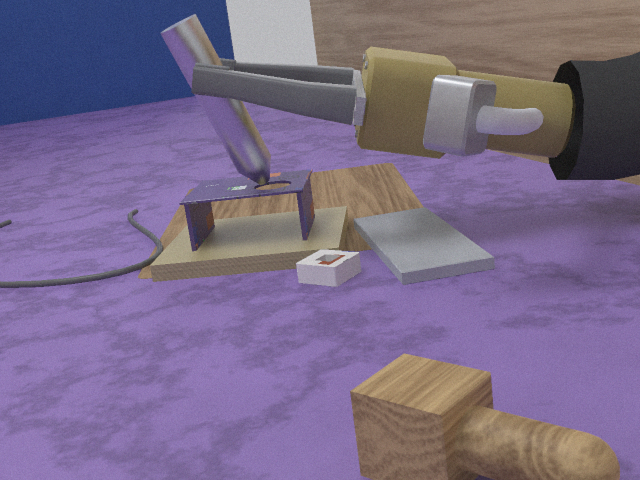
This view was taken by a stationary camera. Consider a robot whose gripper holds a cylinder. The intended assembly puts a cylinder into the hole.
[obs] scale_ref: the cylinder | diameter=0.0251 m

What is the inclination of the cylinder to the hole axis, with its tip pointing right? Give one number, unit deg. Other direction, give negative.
20

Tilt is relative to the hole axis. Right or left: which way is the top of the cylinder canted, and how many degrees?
Left, 20 degrees

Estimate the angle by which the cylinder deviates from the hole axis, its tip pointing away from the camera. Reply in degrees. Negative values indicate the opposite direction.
6

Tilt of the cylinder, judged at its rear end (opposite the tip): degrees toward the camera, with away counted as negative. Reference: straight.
6°

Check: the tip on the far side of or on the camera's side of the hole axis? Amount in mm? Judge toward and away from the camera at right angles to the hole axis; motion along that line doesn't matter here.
Unclear from this view: somewhere between 13 mm to the camera's side and 1 mm to the far side. I'd look again from closer, or from another side.

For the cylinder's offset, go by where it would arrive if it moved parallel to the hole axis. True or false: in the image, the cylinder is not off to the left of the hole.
False

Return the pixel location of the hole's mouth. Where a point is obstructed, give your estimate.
(272, 185)

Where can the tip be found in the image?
(264, 182)

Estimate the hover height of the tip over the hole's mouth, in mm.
3 mm

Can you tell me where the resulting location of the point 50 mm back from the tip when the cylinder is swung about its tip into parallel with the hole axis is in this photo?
(254, 108)
